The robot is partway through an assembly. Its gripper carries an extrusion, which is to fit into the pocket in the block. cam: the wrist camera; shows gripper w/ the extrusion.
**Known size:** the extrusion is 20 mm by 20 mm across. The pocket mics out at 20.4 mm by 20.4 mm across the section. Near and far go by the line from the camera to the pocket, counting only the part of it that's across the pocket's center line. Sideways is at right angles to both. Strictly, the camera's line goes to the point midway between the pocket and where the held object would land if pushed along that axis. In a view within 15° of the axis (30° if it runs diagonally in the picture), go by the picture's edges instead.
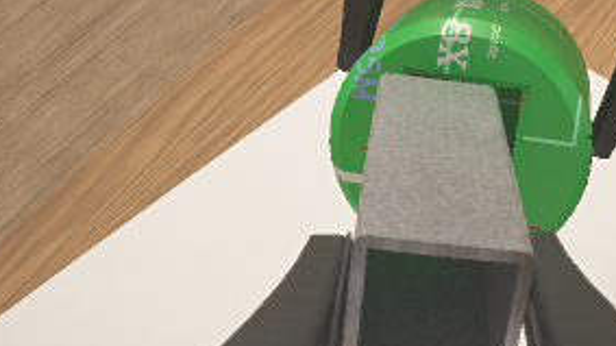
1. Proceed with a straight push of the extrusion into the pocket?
Not yet. Tilt the extrusion's tail end 9.9° left, pivoting on its tip. Shift the extrusion 4.7 mm right and 1.5 mm farther from the camera. Then push it straight in.
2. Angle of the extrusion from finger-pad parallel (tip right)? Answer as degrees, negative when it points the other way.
0.0
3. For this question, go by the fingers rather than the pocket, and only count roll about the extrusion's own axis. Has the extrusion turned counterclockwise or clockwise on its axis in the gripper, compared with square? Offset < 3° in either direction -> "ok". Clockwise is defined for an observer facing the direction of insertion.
clockwise
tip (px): (431, 134)
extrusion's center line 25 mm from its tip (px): (432, 197)
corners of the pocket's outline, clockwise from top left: (409, 74), (522, 91), (507, 195), (399, 178)
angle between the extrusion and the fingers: 0.0°
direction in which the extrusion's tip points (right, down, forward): [-0.05, -0.27, 0.96]
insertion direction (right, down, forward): [0.12, -0.23, 0.97]
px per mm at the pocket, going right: 5.5
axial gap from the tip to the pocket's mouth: 8.7 mm
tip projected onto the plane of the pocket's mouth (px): (438, 118)
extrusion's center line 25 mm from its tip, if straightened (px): (403, 189)
